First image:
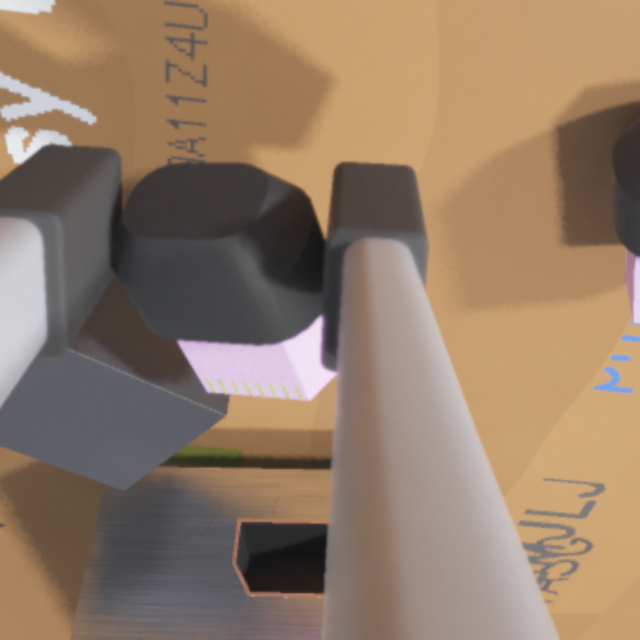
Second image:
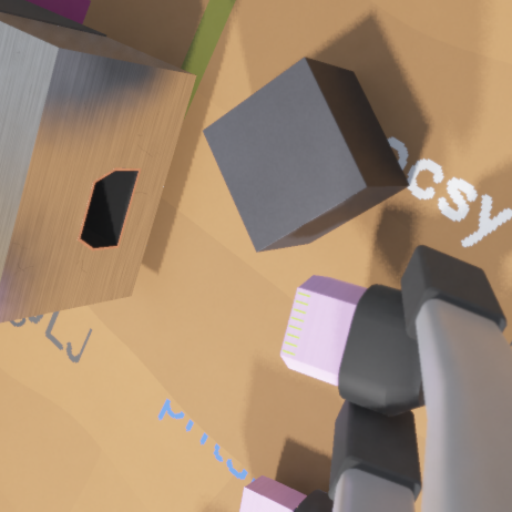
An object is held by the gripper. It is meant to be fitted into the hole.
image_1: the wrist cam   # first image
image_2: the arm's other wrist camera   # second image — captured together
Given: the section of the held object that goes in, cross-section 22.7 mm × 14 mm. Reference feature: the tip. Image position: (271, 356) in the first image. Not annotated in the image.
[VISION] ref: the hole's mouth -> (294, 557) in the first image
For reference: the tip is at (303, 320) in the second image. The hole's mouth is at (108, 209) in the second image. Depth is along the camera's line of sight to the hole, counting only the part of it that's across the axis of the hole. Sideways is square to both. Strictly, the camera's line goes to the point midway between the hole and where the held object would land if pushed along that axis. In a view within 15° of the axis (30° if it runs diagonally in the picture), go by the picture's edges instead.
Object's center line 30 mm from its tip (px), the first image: (206, 222)
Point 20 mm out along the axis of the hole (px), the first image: (287, 510)
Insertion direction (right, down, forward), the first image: [0.02, 0.68, 0.73]
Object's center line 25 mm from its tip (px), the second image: (397, 351)
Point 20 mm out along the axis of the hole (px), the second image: (161, 239)
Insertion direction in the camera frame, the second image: [-0.83, -0.39, 0.39]
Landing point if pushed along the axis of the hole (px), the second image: (112, 212)
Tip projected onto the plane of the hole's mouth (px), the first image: (300, 548)

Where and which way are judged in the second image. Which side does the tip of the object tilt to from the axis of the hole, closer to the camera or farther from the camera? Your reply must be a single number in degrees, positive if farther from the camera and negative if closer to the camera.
4.9

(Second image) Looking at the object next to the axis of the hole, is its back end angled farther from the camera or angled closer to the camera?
Closer

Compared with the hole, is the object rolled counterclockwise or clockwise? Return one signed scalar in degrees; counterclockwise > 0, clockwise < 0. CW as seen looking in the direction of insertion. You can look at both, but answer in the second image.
-11.0

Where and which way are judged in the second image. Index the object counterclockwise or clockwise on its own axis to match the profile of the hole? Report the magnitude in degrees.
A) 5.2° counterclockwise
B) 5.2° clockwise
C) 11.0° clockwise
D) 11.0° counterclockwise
D

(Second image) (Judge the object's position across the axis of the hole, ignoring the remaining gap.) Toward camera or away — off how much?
2 mm away from the camera.

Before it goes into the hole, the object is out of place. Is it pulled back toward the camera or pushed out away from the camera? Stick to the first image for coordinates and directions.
Pushed out

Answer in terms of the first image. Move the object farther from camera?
No
